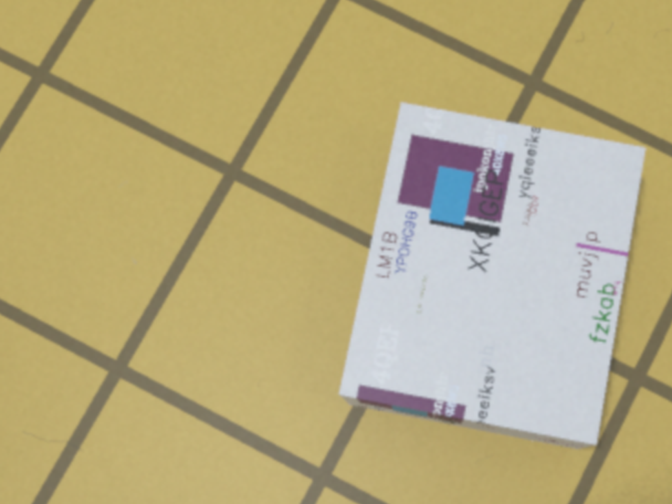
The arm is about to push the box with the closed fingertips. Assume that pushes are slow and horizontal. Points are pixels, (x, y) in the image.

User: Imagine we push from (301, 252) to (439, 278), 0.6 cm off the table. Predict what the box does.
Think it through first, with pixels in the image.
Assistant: In the image, it goes mostly right.
The center of mass is at (491, 281). Projected to the push's height, it's at (490, 286).
The push's line passes through the center of mass.
Pushing right, through the center of mass, slides it with almost no turn.
Answer: It slides along with almost no turn.
